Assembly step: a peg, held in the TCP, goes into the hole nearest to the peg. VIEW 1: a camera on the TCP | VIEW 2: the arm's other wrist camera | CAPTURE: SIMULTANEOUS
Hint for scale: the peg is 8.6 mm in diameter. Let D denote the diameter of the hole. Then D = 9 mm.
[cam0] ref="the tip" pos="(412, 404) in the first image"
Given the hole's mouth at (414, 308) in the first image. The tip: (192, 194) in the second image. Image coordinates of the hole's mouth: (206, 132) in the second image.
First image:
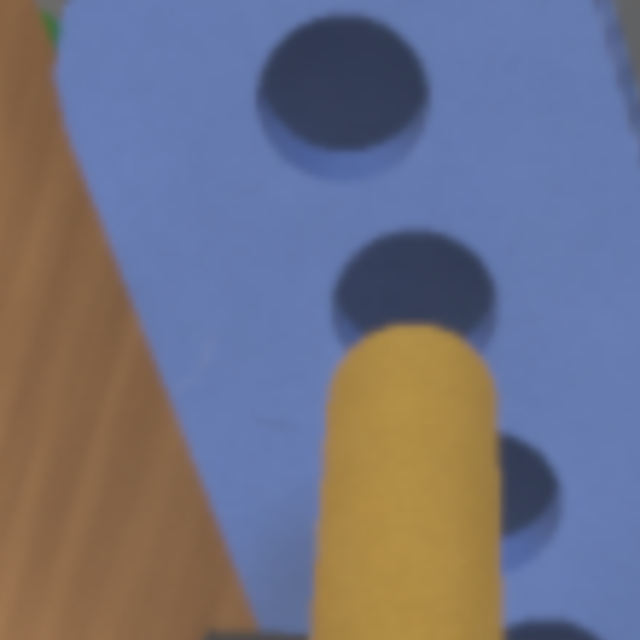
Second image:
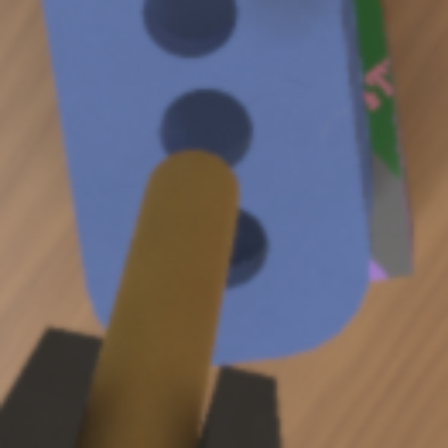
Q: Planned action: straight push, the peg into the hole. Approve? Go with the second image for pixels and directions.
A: Yes. It's lined up and straight, so push it straight in.
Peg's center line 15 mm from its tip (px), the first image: (409, 539)
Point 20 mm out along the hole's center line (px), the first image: (410, 472)
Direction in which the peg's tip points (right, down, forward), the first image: [0.05, -0.55, 0.83]
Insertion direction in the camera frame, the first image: [0.05, -0.55, 0.83]
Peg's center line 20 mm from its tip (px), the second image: (166, 311)
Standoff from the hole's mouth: 1.24 cm
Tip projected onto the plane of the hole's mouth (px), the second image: (206, 133)
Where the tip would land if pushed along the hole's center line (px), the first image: (414, 306)

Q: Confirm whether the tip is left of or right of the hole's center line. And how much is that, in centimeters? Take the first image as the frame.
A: 0.00 cm
